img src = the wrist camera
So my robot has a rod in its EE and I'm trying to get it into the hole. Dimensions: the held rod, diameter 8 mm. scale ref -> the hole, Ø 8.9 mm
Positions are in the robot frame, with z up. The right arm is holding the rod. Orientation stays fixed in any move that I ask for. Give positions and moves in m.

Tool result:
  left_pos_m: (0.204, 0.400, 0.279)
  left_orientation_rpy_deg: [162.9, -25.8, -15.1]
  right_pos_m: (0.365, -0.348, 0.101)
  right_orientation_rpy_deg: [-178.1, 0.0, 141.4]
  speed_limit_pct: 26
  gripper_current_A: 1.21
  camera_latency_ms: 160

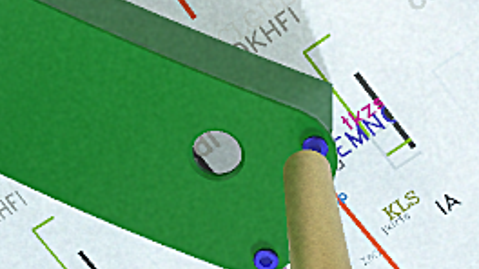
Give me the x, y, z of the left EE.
(0.204, 0.400, 0.279)
